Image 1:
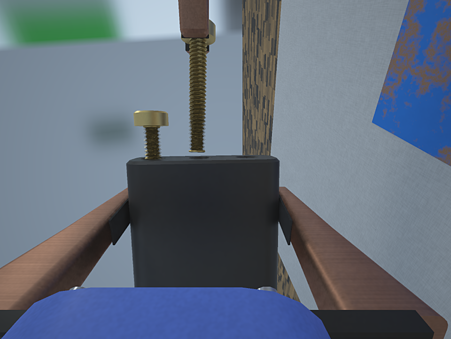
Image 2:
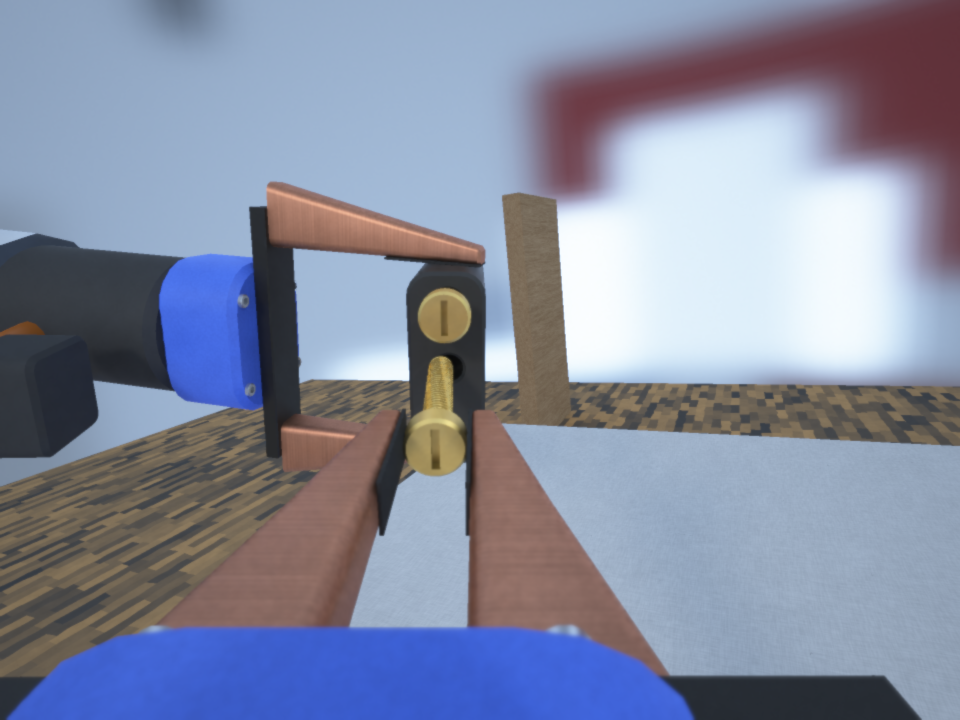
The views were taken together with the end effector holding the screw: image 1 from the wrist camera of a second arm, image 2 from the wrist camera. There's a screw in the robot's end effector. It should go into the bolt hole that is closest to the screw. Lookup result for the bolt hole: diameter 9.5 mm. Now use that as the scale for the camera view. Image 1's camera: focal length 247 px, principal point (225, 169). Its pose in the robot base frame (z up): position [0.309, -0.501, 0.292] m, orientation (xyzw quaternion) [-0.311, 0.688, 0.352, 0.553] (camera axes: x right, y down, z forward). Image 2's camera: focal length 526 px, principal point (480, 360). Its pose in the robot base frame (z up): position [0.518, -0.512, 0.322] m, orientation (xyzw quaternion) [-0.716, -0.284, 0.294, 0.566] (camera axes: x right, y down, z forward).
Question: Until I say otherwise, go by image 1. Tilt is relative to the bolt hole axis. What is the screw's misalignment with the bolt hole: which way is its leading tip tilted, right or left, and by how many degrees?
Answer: Left, 2 degrees
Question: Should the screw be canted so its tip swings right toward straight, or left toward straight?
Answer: Right
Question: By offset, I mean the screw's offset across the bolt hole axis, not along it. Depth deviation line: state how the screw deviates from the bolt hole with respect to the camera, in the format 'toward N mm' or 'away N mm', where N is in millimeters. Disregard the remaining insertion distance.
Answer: toward 2.5 mm
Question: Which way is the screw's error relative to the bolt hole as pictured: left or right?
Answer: Left
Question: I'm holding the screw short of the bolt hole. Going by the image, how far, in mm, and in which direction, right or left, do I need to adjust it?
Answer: 1.7 mm, right
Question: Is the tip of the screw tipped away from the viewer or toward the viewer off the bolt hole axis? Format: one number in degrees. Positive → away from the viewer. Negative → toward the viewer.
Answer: -2
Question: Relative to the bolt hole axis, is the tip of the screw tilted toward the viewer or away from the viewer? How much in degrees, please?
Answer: Toward, 2°
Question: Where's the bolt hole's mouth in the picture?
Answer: (200, 157)
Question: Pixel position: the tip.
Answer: (197, 152)
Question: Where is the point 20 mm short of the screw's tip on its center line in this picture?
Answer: (197, 107)
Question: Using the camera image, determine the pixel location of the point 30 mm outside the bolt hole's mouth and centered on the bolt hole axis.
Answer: (199, 91)
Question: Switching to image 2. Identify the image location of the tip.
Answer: (440, 366)
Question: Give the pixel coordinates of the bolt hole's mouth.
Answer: (449, 368)
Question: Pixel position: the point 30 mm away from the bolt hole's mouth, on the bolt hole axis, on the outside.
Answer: (443, 401)
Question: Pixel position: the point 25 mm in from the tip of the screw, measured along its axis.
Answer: (438, 396)
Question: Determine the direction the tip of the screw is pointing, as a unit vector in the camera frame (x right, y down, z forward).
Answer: [-0.05, -0.33, 0.94]
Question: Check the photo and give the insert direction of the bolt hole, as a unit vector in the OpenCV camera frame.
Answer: [-0.01, -0.29, 0.96]
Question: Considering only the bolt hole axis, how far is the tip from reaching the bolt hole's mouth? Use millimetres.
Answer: 2.8 mm
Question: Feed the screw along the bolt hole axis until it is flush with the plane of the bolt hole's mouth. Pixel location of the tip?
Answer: (441, 364)
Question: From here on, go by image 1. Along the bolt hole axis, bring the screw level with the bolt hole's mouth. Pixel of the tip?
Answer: (197, 158)
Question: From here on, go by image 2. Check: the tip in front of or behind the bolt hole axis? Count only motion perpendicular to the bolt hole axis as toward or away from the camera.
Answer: In front
